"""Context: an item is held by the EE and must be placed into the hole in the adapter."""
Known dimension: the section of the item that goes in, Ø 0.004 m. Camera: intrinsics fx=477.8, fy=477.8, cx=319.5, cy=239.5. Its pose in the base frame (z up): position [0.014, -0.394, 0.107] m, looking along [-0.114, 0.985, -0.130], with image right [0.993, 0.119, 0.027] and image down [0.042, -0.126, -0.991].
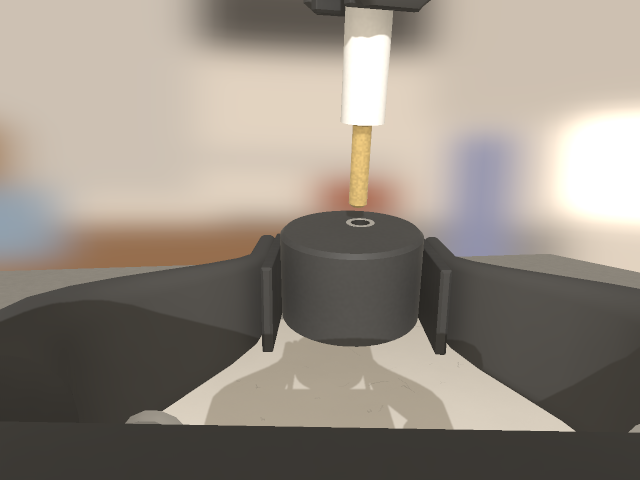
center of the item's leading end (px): (357, 205)
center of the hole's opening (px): (360, 222)
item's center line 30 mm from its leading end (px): (366, 60)
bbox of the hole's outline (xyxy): [350, 219, 369, 225]
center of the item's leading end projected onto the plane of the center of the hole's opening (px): (357, 222)
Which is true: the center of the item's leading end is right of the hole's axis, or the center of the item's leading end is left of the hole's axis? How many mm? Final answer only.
left, 0.7 mm
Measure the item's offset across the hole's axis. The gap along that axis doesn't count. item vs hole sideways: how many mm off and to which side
0.7 mm, left
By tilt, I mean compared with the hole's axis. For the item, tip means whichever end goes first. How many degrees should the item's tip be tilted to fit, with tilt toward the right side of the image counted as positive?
2°
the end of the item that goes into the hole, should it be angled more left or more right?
right
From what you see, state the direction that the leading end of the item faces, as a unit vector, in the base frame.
[-0.03, 0.24, -0.97]
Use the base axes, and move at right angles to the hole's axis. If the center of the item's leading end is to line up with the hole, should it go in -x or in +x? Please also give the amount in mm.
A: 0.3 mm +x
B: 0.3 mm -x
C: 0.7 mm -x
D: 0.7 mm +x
D
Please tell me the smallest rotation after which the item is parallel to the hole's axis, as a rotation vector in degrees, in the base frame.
[-2, -2, 0]
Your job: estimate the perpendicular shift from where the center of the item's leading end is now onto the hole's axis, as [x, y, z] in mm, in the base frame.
[0.7, -0.2, -0.1]
